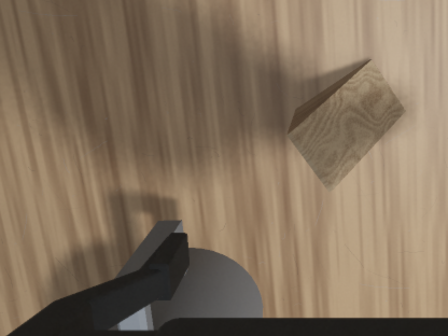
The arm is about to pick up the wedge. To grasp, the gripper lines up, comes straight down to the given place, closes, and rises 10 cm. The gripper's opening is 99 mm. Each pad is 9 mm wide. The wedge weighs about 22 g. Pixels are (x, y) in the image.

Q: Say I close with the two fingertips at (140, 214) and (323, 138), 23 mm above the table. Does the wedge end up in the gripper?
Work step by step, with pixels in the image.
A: Way in: a finger hits the wedge at (328, 159).
Answer: No.
